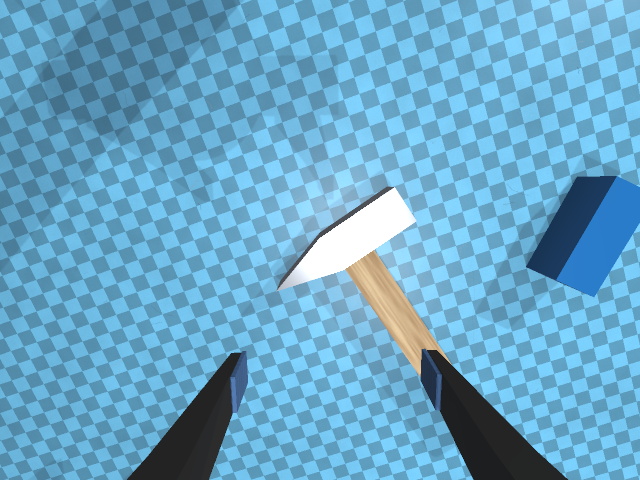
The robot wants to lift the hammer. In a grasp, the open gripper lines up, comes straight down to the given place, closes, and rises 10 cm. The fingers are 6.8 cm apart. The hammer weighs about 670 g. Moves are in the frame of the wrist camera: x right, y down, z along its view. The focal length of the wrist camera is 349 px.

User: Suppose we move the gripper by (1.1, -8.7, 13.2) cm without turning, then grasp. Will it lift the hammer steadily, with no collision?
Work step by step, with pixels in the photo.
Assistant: Open fingertips: (296, 191) and (385, 189)
Their height above the table: 0.8 cm
Way in: a finger hits the hammer at (390, 199).
Answer: No.

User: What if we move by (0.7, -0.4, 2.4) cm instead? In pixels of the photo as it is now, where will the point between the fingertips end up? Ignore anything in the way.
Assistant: (347, 337)

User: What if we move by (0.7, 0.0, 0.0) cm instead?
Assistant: (352, 365)

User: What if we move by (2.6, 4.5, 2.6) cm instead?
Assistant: (386, 440)

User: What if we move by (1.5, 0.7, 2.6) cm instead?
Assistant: (363, 361)

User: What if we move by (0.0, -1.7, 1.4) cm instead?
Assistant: (332, 313)

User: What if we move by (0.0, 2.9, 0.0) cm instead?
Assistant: (334, 438)

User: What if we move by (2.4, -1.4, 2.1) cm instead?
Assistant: (386, 318)

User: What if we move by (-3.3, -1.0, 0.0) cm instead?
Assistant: (250, 339)
